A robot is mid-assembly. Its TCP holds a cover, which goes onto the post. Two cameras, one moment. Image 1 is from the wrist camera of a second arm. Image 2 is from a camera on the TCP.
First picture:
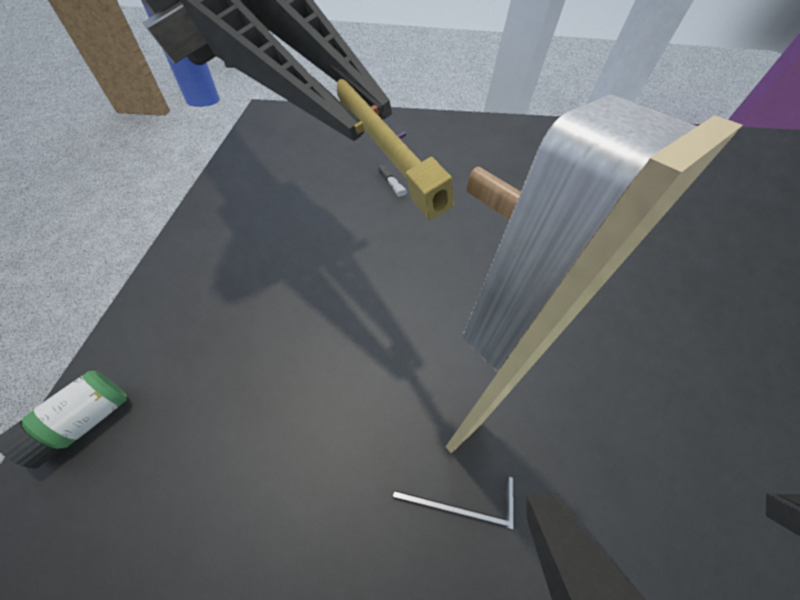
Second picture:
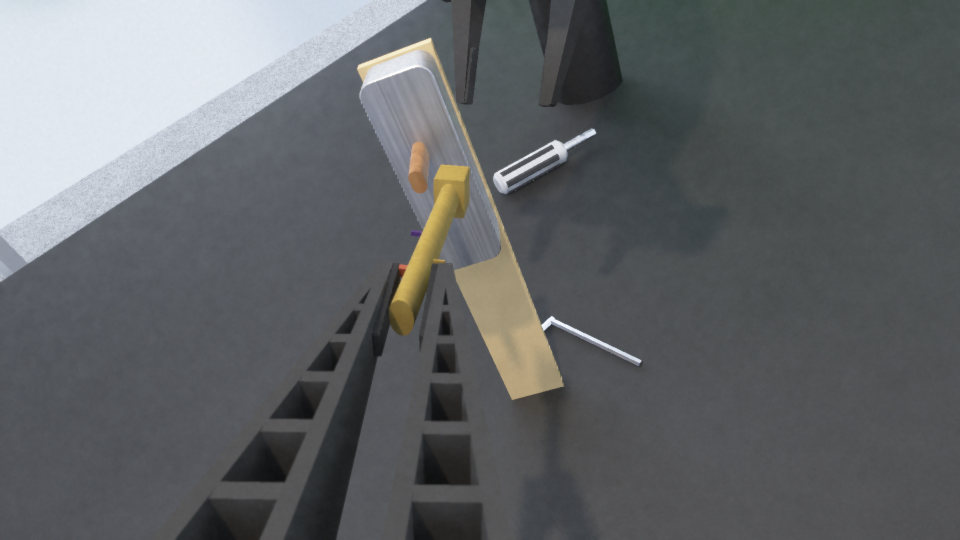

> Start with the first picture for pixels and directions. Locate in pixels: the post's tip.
(473, 180)
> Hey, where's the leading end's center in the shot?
(440, 200)
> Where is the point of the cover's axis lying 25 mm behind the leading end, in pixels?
(401, 157)
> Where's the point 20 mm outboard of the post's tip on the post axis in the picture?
(431, 153)
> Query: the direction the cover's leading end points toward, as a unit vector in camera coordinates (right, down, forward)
[0.49, 0.75, -0.44]
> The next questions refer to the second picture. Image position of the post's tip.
(417, 182)
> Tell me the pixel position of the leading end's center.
(455, 183)
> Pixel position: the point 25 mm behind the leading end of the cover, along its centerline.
(440, 219)
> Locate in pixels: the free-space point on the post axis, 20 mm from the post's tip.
(414, 211)
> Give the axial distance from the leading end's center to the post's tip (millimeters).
1.8
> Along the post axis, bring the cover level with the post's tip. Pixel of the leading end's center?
(455, 181)
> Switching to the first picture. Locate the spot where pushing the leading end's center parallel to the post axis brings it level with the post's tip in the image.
(444, 203)
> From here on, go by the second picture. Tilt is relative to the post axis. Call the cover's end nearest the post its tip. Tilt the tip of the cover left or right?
Left
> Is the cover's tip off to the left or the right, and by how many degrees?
The right, 10°
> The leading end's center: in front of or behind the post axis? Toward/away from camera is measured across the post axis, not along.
in front
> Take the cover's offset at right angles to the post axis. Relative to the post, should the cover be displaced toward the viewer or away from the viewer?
Away from the viewer
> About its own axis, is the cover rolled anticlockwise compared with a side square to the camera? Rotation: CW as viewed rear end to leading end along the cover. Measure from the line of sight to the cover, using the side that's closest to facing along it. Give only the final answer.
yes
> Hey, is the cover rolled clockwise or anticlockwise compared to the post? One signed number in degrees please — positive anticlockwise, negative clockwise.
-20
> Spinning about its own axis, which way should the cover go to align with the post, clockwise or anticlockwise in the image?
It should go anticlockwise.
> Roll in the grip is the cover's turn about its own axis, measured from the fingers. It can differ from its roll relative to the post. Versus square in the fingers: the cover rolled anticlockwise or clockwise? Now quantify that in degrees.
0 degrees
